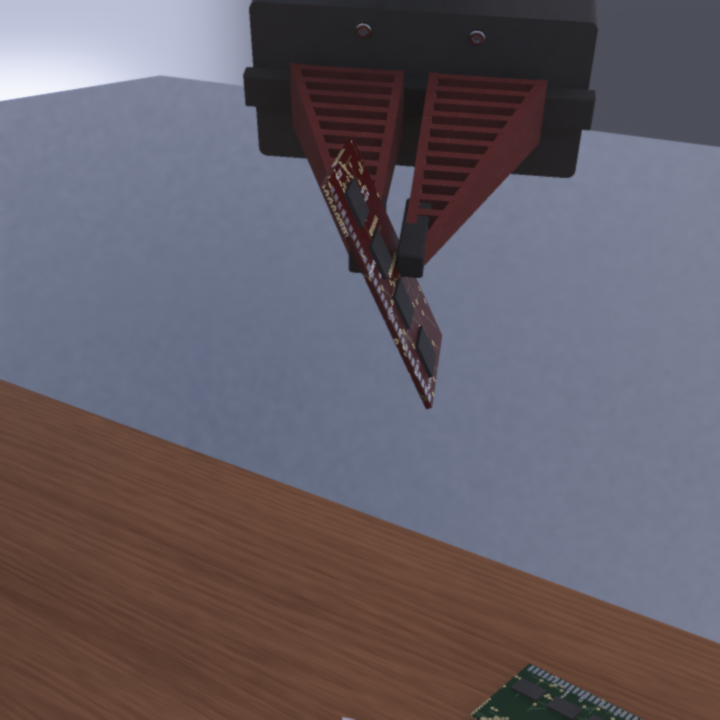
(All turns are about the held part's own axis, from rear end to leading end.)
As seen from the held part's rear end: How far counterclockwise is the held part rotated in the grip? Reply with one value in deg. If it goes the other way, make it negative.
-27.2
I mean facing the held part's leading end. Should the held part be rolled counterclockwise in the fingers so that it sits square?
No
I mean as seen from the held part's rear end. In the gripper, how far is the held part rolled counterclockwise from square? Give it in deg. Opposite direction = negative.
-27.2
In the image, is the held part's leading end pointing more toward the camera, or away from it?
Toward
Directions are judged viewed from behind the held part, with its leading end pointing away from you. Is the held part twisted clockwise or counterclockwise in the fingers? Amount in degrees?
Clockwise, 27.2°
